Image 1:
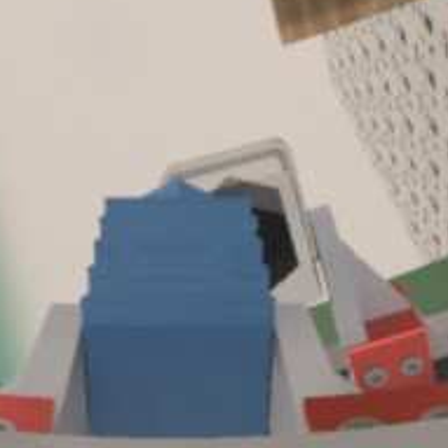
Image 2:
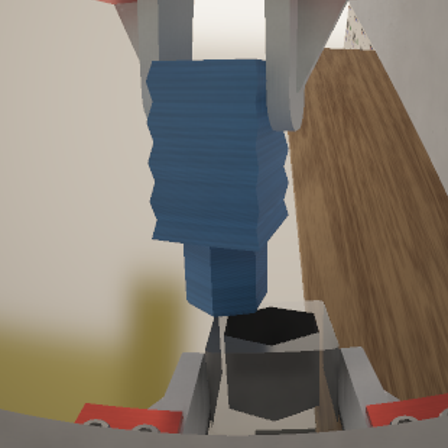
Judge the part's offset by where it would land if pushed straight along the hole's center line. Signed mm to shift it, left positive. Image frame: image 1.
-12.8 mm
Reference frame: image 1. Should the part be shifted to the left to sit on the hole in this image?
No
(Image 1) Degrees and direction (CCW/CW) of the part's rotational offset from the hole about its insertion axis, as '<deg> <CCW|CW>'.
15.1 CW
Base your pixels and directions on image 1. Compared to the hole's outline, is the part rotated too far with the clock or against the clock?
with
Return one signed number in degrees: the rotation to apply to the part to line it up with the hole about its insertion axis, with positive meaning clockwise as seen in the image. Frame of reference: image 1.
-15.1
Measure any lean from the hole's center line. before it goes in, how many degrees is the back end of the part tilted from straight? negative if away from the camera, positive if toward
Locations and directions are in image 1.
-6.3°
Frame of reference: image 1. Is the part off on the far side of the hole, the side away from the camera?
No
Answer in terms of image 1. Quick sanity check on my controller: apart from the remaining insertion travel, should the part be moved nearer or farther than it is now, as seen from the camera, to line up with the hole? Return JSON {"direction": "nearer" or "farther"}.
{"direction": "farther"}
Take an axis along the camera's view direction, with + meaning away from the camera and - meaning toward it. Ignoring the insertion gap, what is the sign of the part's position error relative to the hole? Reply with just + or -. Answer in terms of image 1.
-
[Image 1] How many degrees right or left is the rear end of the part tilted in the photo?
3.2° right.
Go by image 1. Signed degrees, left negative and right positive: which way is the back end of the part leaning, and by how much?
+3.2°
